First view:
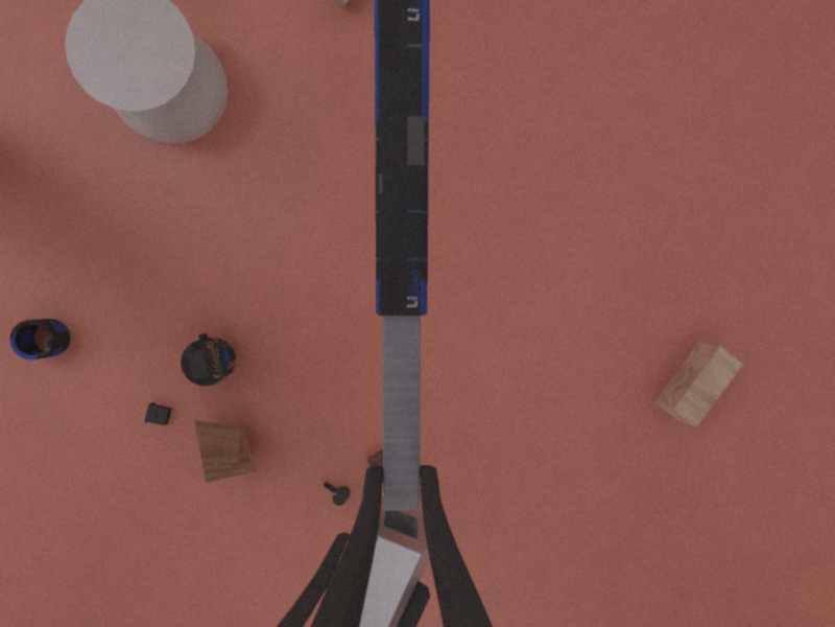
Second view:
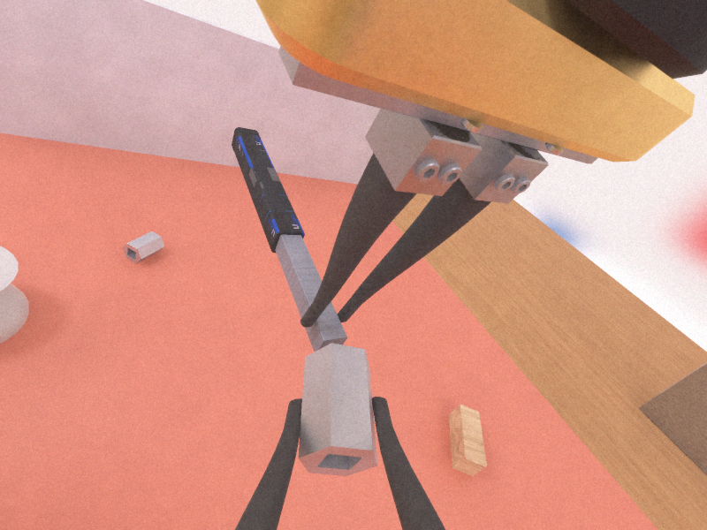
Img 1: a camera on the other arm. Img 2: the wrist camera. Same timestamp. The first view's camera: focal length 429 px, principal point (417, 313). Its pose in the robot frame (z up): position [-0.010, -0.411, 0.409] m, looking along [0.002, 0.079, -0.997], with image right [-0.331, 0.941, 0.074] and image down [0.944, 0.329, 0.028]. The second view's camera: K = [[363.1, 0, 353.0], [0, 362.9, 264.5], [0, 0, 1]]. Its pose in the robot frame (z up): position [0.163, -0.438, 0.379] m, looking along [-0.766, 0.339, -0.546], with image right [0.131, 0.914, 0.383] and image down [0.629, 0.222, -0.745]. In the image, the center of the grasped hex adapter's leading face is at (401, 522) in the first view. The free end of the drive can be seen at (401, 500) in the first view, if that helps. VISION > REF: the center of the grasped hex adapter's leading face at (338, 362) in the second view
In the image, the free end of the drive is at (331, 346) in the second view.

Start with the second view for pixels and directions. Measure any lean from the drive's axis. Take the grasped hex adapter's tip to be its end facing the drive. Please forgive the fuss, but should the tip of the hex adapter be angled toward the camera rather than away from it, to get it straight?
Yes
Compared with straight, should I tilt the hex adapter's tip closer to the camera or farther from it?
Closer to the camera.
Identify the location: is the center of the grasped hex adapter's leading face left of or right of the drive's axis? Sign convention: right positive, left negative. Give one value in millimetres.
0.1
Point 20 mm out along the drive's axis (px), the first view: (401, 551)
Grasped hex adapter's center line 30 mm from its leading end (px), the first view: (369, 592)
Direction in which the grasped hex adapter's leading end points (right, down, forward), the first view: [0.39, -0.92, -0.08]
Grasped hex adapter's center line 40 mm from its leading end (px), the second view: (339, 457)
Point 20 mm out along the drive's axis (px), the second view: (348, 386)
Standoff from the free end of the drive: 8.4 mm
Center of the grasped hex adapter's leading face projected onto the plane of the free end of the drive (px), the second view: (331, 346)
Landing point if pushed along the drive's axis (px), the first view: (401, 500)
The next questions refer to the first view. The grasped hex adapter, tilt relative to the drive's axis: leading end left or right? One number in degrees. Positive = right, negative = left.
22.9
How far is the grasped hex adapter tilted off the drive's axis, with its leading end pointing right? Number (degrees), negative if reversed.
22.9
